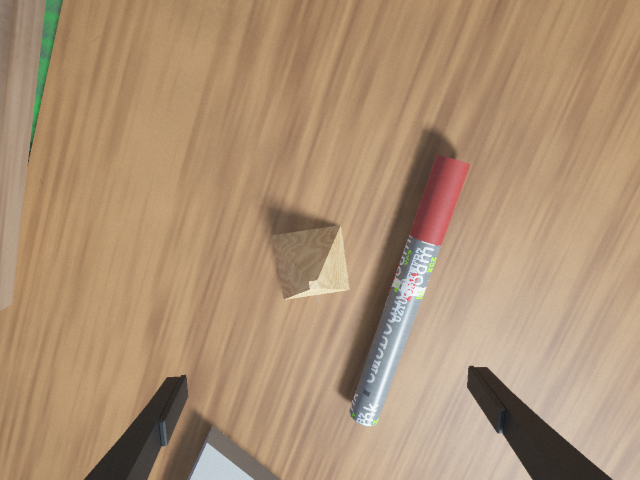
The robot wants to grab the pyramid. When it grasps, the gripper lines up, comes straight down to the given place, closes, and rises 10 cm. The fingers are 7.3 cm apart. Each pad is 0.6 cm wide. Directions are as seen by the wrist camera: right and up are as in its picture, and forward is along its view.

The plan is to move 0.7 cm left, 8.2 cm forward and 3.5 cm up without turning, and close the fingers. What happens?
The fingers miss it, and close on air.

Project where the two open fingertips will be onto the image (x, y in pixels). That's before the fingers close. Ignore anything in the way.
(227, 246) and (391, 243)

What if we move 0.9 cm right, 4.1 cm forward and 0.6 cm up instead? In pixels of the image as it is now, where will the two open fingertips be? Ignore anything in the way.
(246, 329) and (453, 324)

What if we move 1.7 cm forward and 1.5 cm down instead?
(204, 419) and (449, 411)
